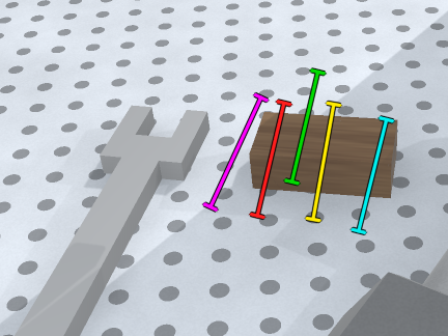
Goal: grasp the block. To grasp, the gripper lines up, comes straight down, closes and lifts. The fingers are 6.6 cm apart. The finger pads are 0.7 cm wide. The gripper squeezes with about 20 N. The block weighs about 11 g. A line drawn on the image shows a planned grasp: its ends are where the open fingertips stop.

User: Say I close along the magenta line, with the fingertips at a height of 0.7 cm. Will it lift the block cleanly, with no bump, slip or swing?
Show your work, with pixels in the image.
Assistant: Open fingertips: [210, 207] and [261, 97]
Way in: clear.
Between the pads: nothing. They close 0.4 cm to the side of it.
Answer: No.
